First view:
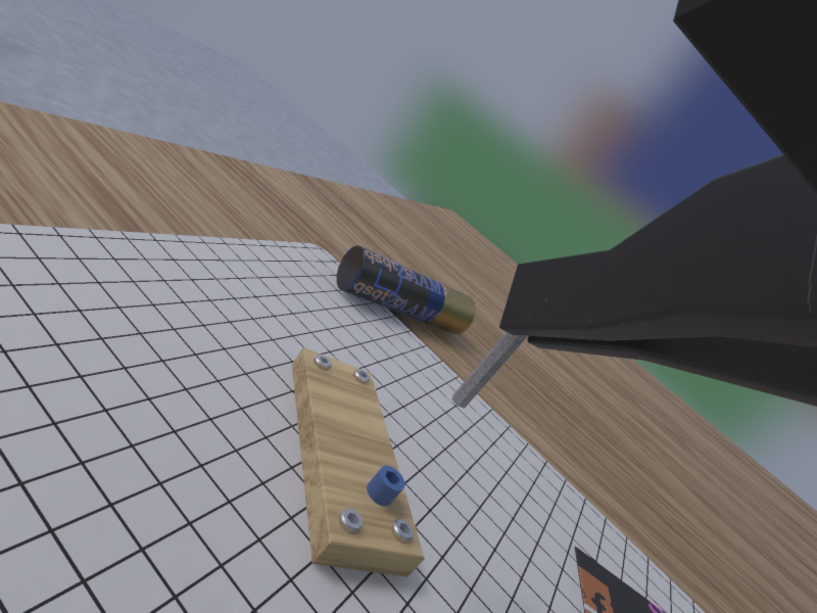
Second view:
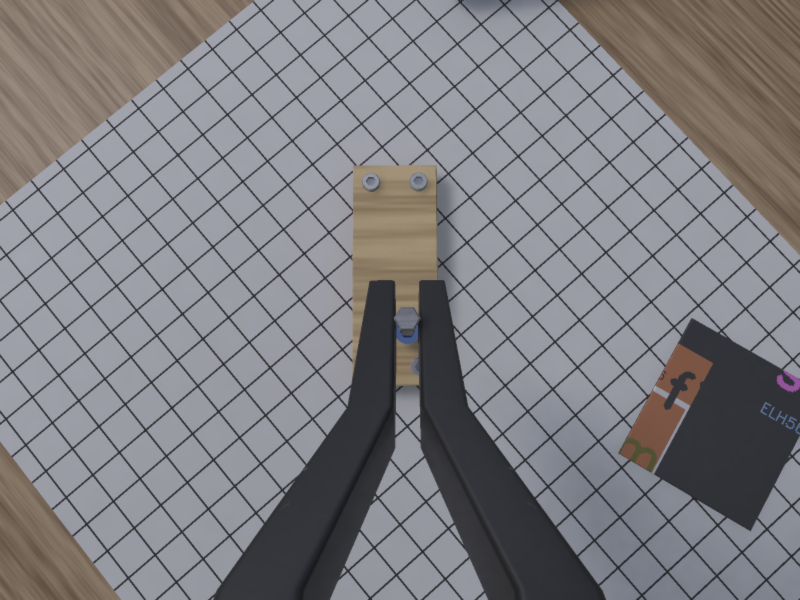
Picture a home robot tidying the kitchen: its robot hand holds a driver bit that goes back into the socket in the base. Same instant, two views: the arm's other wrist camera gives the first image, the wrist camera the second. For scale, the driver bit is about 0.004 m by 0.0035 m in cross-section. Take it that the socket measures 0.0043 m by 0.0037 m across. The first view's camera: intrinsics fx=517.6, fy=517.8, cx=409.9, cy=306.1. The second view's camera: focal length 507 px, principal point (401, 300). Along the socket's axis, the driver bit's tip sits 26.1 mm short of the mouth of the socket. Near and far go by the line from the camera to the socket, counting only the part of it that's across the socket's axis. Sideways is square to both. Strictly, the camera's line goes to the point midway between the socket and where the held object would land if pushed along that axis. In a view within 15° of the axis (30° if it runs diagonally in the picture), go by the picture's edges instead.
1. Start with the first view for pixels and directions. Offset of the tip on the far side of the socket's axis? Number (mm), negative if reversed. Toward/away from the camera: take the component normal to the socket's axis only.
0.0

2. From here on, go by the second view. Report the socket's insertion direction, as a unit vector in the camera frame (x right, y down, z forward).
[0.01, 0.09, 1.00]

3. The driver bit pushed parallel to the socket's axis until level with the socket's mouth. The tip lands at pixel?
(407, 330)

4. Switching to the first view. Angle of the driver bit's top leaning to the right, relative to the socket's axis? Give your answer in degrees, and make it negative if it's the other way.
0

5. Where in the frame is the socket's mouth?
(392, 477)

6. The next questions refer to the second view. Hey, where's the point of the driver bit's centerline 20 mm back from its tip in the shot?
(407, 324)

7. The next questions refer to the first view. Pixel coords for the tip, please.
(458, 402)

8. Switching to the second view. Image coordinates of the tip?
(407, 327)

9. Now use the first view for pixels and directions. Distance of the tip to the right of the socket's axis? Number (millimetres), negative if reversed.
0.0

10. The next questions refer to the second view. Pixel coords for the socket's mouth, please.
(407, 330)

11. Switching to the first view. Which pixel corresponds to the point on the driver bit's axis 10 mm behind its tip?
(485, 370)

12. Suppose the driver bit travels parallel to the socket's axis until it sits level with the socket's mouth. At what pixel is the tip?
(392, 478)
